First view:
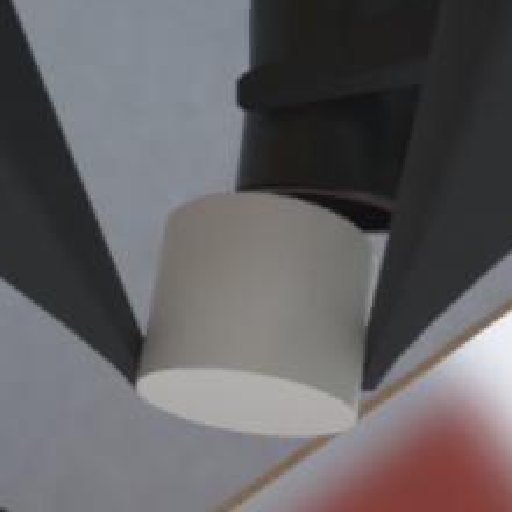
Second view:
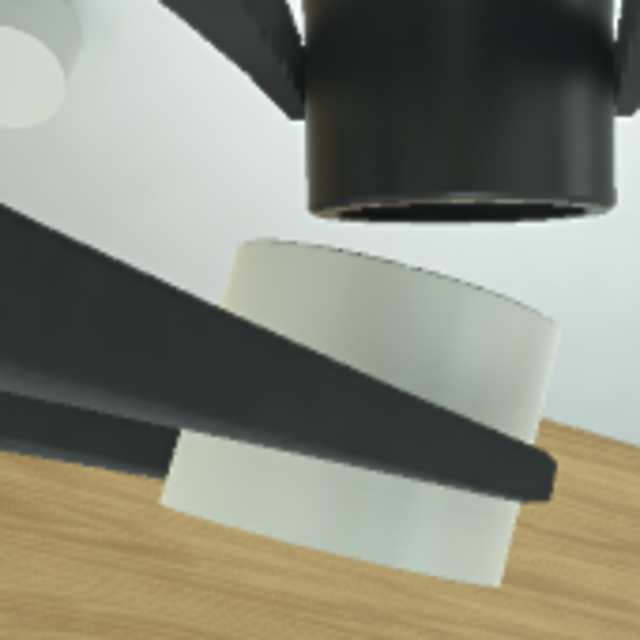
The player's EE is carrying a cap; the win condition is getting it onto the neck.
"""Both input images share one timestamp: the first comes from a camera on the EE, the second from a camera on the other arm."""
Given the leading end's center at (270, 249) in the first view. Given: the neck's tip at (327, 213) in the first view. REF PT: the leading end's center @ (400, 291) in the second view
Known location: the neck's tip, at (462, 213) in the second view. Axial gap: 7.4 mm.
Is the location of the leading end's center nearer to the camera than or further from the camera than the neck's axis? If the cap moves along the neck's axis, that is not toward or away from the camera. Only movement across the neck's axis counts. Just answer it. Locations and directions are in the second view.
further
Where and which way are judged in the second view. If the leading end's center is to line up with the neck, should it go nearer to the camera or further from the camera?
nearer
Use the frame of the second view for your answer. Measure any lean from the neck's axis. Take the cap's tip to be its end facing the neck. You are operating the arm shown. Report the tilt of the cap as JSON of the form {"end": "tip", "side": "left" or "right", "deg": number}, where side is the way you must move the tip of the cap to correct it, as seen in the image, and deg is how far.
{"end": "tip", "side": "left", "deg": 15}
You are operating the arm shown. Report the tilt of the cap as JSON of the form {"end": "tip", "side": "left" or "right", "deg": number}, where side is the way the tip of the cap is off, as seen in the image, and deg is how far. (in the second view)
{"end": "tip", "side": "right", "deg": 15}
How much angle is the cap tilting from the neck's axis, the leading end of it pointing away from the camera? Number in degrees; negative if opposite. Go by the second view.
8
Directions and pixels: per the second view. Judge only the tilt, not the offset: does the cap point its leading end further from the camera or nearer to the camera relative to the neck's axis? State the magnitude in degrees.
further, 8°
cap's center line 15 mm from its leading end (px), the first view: (257, 338)
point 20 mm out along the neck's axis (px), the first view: (309, 337)
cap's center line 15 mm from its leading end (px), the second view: (361, 433)
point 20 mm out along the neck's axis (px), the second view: (466, 416)
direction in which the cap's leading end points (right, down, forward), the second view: [0.24, -0.95, 0.21]
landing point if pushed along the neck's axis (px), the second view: (399, 219)
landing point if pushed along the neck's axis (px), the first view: (276, 201)
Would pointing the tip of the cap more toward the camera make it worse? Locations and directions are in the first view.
No
